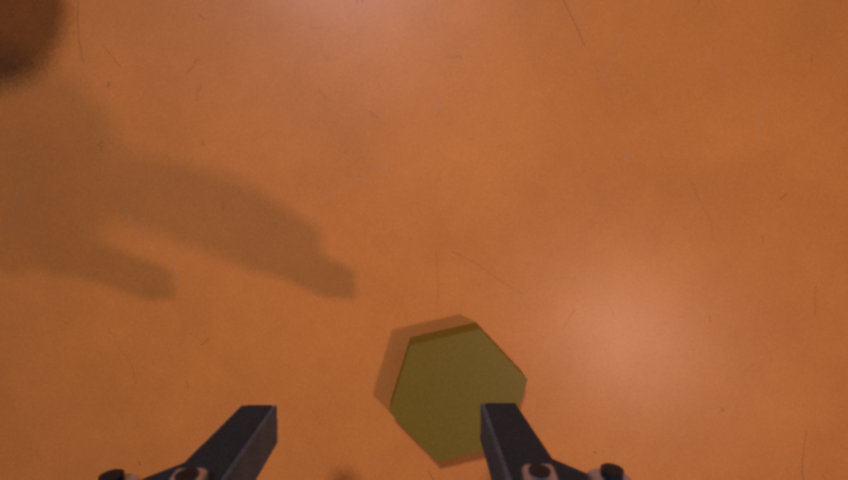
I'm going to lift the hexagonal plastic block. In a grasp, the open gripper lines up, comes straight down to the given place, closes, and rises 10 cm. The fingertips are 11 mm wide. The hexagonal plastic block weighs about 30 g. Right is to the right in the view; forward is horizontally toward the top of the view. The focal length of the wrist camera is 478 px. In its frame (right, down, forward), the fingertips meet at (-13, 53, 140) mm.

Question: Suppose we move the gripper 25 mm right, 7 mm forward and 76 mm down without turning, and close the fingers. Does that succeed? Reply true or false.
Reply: false

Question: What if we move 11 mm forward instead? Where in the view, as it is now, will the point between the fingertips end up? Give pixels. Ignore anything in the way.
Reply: (379, 385)

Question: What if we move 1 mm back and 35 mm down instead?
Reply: (386, 382)
